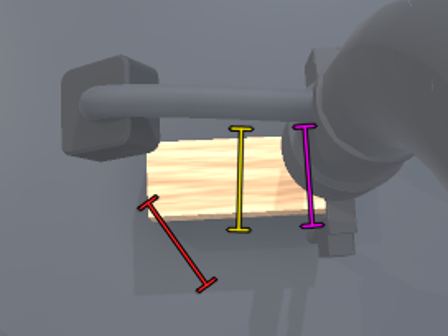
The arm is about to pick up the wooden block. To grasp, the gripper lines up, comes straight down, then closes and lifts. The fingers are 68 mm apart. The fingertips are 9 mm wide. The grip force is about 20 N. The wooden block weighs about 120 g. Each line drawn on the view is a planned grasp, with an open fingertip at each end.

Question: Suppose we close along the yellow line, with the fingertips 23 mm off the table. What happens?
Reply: It's held firmly, and lifts cleanly.
